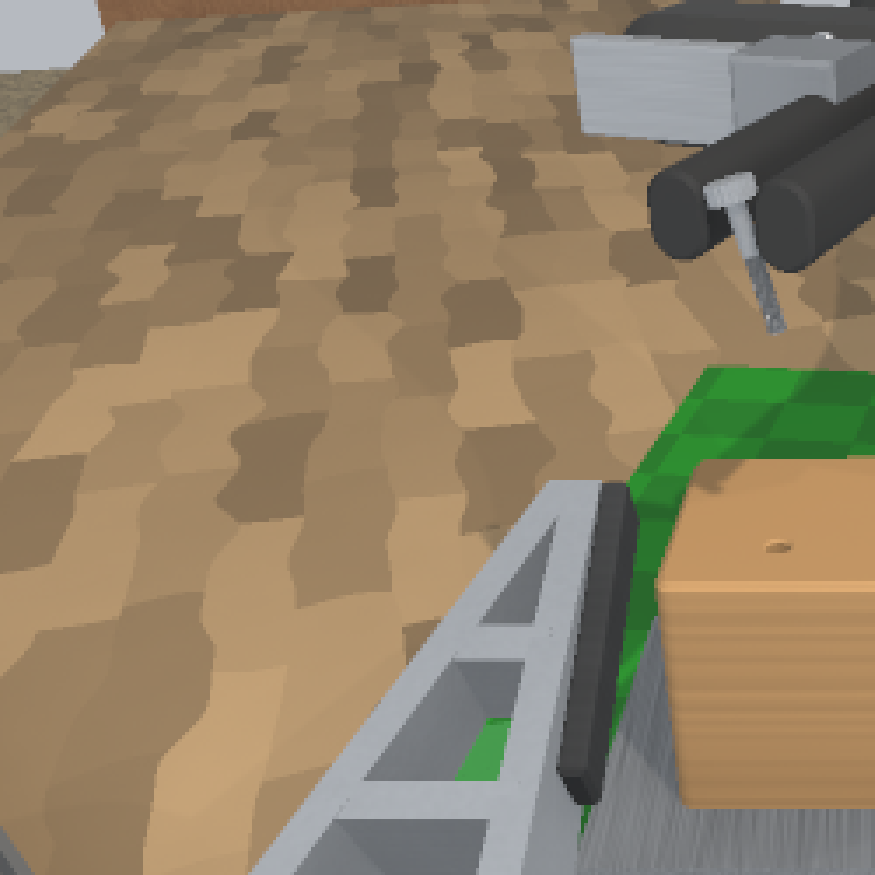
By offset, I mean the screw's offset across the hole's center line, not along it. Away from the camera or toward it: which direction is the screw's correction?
Away from the camera.
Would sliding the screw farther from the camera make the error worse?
No
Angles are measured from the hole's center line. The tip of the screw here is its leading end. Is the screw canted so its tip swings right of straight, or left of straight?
Right
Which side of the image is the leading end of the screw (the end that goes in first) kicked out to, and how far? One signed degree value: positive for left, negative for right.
-15°
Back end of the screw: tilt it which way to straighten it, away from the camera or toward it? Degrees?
Toward the camera, 8°
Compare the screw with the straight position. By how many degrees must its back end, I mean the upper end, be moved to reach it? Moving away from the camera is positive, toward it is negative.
-8°
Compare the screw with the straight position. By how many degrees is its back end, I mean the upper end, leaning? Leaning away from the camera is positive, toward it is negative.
+8°
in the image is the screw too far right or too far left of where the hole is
too far right
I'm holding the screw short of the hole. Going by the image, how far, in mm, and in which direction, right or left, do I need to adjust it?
2 mm, left
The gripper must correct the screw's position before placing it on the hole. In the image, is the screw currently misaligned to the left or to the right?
To the right
